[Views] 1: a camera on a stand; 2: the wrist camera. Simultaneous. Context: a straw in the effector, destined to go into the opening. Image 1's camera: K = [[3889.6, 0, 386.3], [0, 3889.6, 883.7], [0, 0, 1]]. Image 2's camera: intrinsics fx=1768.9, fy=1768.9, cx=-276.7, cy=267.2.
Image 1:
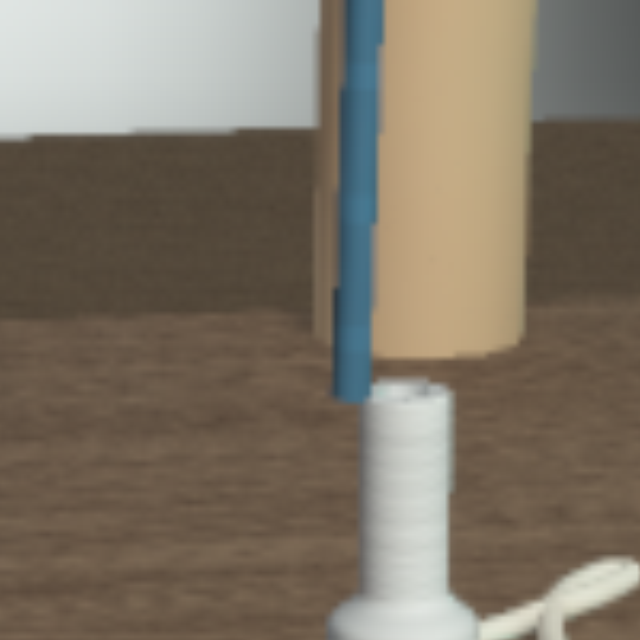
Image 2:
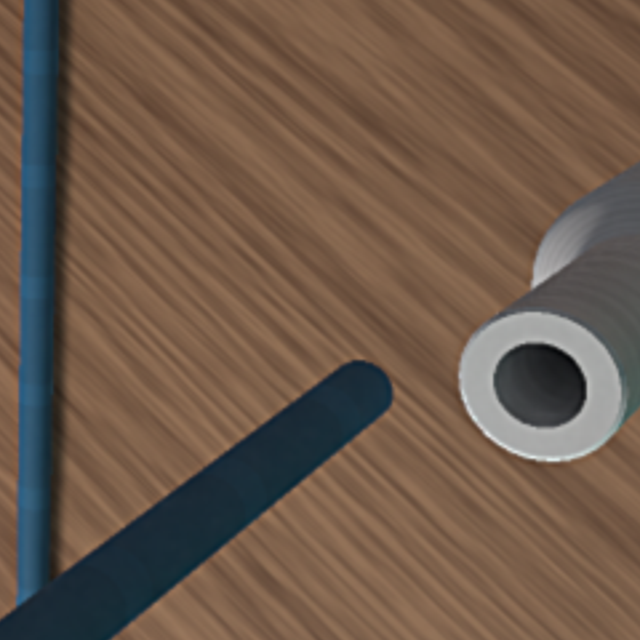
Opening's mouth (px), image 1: (404, 390)
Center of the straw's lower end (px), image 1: (350, 397)
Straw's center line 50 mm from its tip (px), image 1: (361, 55)
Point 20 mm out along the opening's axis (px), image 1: (405, 258)
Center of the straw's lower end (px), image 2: (362, 389)
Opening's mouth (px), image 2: (539, 385)
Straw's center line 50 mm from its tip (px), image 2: (86, 606)
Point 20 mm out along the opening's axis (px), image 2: (459, 452)
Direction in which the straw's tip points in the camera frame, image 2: [0.65, -0.26, 0.71]
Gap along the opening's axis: 2.1 mm
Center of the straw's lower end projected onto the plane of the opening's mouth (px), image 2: (371, 383)
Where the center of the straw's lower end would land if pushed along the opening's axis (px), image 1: (350, 411)
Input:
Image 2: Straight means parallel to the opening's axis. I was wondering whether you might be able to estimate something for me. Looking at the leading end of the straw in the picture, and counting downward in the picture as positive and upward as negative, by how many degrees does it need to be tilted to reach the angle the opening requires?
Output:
+3°
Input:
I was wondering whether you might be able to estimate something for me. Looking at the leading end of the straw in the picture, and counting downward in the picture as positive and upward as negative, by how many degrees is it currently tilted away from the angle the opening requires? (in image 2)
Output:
-3°
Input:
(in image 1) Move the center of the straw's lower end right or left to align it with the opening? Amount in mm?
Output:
Right, 8.0 mm
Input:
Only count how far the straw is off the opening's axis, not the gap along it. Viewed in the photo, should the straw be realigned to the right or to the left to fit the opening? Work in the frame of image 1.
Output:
Right
